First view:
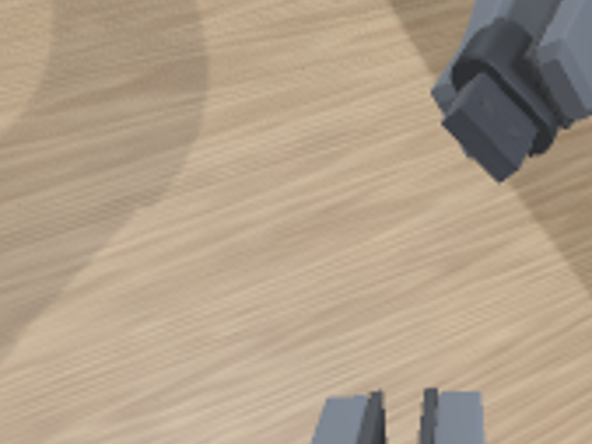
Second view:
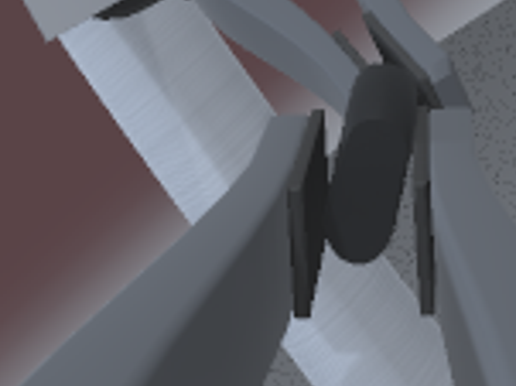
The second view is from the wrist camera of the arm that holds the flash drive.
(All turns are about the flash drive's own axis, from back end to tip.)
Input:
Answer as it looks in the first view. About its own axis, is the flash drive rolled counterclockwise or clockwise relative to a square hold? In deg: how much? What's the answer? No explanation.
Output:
counterclockwise, 16 degrees

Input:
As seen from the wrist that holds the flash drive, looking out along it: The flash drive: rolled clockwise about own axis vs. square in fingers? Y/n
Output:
yes

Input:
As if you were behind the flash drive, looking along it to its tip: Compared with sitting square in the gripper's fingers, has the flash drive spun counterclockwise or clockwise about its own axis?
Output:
clockwise

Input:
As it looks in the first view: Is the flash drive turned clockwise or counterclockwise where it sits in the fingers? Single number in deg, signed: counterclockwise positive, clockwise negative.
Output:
16
